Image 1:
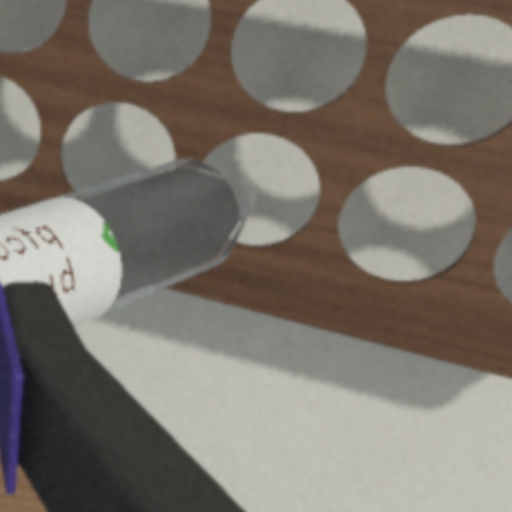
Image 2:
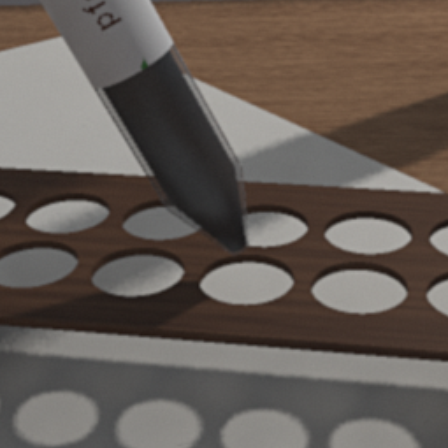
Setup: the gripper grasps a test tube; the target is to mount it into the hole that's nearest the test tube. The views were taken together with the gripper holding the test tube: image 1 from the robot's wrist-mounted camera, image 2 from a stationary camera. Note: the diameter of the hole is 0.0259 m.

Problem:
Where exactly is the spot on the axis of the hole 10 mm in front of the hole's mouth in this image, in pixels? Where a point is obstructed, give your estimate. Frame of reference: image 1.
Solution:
[250, 206]
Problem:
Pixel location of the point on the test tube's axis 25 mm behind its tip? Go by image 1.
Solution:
[175, 220]
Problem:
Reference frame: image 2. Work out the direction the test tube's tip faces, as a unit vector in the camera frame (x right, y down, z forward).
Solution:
[0.45, 0.79, 0.41]
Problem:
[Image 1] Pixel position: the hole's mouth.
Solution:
[255, 192]
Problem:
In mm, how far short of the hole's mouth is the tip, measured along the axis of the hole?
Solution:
8.2 mm
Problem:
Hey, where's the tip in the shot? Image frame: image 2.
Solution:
[240, 248]
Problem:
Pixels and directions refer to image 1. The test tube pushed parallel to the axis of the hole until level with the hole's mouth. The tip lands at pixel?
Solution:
[248, 183]
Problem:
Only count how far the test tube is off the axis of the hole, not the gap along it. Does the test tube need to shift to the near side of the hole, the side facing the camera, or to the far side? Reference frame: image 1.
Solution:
far
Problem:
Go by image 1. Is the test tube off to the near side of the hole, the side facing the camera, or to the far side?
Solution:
near
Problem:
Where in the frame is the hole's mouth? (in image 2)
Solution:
[246, 278]
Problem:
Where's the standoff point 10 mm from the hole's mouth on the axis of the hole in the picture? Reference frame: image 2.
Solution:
[245, 246]
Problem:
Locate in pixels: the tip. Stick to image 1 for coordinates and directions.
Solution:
[244, 194]
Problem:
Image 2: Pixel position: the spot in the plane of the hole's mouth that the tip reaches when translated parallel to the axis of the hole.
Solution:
[240, 274]
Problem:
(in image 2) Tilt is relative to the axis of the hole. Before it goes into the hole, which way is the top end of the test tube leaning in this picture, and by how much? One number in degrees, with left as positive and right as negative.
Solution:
26°
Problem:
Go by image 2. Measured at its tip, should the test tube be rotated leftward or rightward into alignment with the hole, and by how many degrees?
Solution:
Leftward, 26°
